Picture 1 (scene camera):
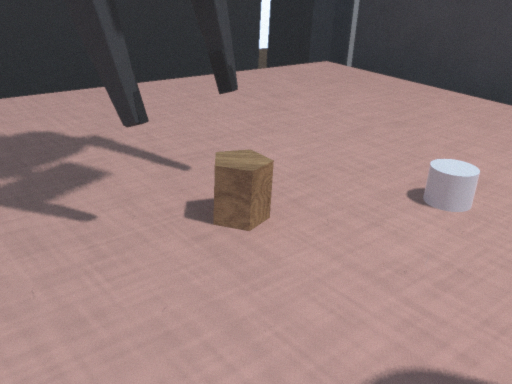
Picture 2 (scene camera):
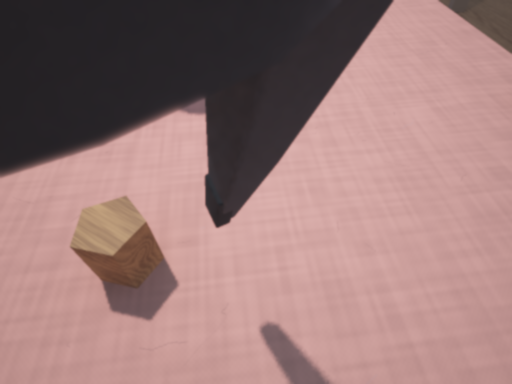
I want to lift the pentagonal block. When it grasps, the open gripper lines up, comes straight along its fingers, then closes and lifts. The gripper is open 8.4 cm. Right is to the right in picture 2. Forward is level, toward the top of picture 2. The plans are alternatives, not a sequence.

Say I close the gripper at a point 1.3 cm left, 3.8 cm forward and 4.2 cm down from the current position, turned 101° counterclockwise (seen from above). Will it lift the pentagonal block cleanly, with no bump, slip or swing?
Yes

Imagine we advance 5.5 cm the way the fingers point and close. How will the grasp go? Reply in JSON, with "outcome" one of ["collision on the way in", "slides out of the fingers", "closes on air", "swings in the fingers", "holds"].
{"outcome": "slides out of the fingers"}

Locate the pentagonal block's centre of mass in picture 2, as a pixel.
(121, 243)

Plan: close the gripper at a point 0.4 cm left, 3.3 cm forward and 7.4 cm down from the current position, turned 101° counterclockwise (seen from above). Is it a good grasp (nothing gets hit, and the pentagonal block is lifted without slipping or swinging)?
No.

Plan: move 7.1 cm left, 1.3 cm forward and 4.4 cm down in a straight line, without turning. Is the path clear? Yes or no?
No

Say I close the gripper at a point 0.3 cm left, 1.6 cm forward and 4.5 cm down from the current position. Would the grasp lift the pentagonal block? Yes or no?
No

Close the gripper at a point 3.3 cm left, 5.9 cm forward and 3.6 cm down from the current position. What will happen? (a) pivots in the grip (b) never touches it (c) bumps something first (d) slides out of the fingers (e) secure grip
b

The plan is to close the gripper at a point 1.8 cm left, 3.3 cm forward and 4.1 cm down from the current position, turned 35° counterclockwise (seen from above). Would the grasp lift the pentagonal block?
Yes

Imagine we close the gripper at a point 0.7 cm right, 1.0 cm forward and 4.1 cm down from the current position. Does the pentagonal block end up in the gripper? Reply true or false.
false
